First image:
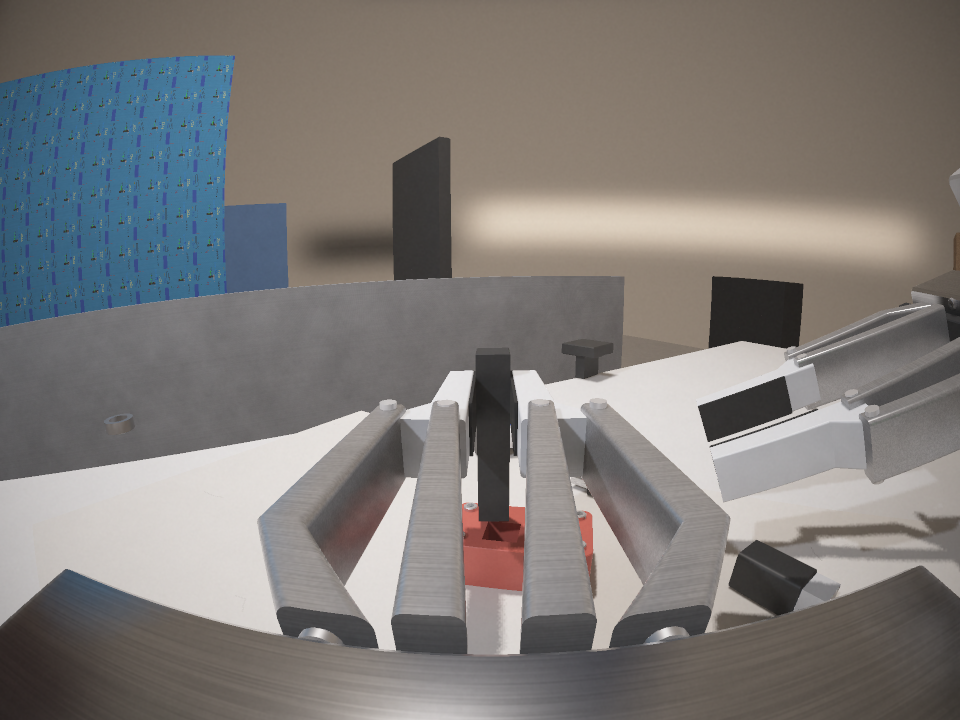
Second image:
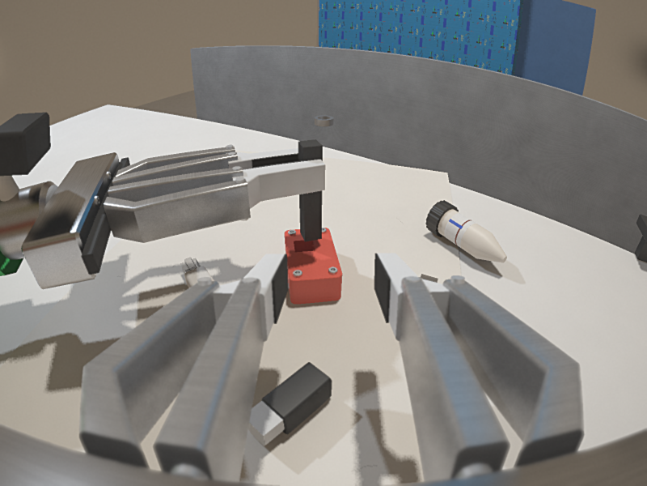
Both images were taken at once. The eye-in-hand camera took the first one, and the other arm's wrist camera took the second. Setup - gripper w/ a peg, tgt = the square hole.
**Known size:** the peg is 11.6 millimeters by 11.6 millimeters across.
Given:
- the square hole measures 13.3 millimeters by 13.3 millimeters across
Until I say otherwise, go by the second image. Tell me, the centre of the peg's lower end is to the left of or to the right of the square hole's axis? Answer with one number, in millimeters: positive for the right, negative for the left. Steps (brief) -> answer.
Tip at [310, 235], square hole at [304, 245]
Gap along the axis ≈ 4.6 mm
Pushed straight in, it lands at [310, 241]
Its miss has a component of 6.9 px to the right
Scale that way ≈ 1.48 px/mm
Offset = 6.9 / 1.48 = 4.7 mm
=> +4.7

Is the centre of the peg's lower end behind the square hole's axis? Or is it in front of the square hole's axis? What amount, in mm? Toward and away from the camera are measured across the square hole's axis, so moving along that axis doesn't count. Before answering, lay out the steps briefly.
The second image: tip at [310, 235], square hole at [304, 245]
The first image: tip at [493, 514], square hole at [502, 531]
Let g be the gap along the axis, d the offset away from the second image's camera, and s the offset to the right in the second image
s ≈ 4.7 mm
In the second image it looks 6.4 mm out along the axis: 0.82 g + 0.57 d - 0.01 s = 6.4
In the first image it looks -3.3 mm across the axis (right is positive): -0.97 d + 0.26 s = -3.3
Solving: g = 4.6 mm, d = 4.7 mm
=> 4.7 mm behind

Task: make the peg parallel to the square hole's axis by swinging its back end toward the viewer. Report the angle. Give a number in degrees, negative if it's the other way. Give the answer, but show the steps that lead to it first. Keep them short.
If it were straight, the peg would be seen about 56° from end-on
It's seen about 56° from end-on
Its back end leans 56 - 56 = 0°
=> 0

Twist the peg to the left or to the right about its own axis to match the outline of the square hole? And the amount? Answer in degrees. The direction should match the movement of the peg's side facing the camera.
11 deg left
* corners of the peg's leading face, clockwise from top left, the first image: [479, 506], [508, 506], [509, 521], [478, 521]
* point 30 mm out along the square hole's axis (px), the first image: [502, 462]
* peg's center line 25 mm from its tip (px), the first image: [493, 457]
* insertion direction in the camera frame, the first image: [0.01, 0.98, 0.22]
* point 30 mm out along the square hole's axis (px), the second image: [303, 206]
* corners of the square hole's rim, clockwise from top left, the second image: [293, 240], [312, 239], [315, 250], [294, 252]
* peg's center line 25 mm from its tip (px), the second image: [310, 203]
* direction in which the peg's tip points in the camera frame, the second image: [-0.01, 0.81, 0.58]
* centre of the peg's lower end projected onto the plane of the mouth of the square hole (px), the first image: [493, 523]
